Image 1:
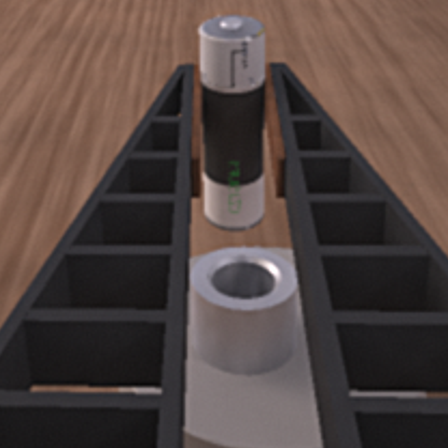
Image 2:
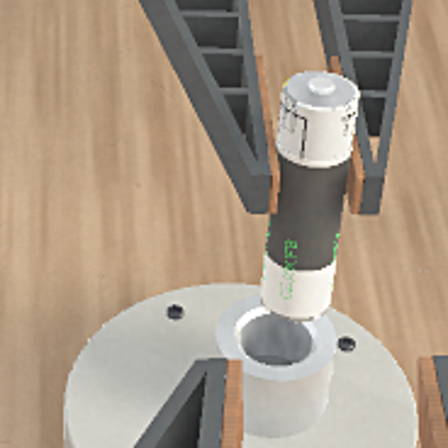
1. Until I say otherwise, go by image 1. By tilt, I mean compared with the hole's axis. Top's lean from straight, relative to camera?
7° toward the camera.
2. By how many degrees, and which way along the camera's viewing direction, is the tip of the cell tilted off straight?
7° away from the camera
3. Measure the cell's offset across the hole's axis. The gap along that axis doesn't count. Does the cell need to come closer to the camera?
Yes.
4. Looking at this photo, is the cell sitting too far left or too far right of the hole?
It's sitting too far left.
